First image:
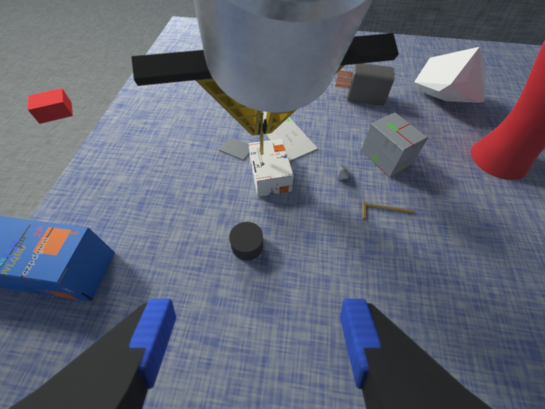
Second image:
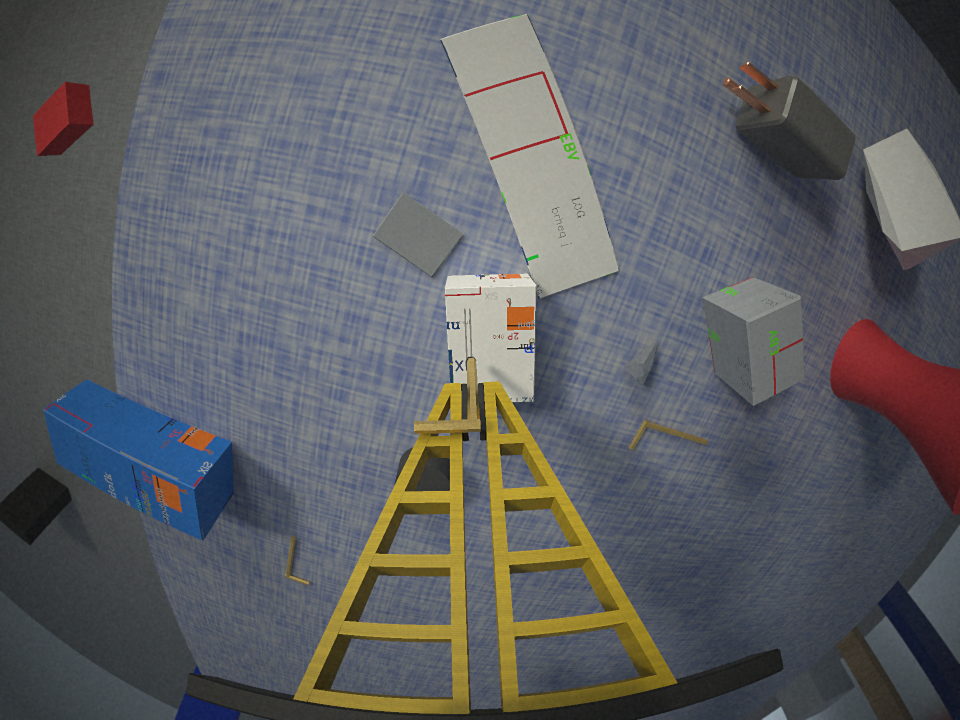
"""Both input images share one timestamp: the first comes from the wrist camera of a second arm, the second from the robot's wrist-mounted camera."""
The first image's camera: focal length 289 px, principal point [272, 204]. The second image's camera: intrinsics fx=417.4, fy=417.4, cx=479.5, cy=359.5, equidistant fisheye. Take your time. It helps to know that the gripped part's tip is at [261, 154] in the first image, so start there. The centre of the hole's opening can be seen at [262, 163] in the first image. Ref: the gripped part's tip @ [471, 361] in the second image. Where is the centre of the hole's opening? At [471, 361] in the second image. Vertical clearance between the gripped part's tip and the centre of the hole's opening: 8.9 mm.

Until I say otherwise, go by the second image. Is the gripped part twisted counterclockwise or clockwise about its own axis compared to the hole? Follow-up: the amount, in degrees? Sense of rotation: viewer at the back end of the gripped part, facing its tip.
Unclear from this view: probably between 20° clockwise and 9° counterclockwise. I'd look again from closer, or from another side.
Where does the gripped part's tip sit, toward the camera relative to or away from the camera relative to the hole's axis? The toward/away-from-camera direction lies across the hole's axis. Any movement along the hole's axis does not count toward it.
toward
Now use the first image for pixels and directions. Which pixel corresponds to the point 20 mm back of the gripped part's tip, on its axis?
[261, 137]
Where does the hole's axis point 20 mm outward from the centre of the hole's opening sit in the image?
[262, 148]
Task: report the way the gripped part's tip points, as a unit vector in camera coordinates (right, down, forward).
[-0.01, 0.56, 0.83]
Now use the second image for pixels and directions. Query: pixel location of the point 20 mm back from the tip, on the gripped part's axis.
[472, 385]
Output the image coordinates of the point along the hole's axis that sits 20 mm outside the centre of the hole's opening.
[471, 384]
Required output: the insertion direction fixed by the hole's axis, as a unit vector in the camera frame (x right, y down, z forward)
[-0.03, -0.38, 0.93]
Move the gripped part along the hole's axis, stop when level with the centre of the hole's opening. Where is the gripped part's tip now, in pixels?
[471, 352]
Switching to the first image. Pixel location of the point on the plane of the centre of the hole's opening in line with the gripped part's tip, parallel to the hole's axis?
[262, 160]
